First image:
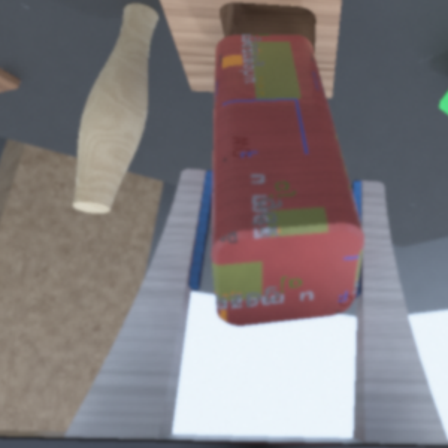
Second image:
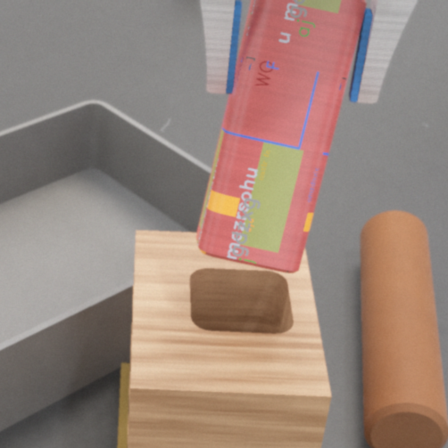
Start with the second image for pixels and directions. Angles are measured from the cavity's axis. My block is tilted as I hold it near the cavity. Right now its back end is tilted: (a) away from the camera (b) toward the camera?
a
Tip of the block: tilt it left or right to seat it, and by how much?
Right by 7°
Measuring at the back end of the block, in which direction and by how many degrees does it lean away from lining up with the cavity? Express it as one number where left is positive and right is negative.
-7°
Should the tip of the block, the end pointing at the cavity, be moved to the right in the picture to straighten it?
Yes
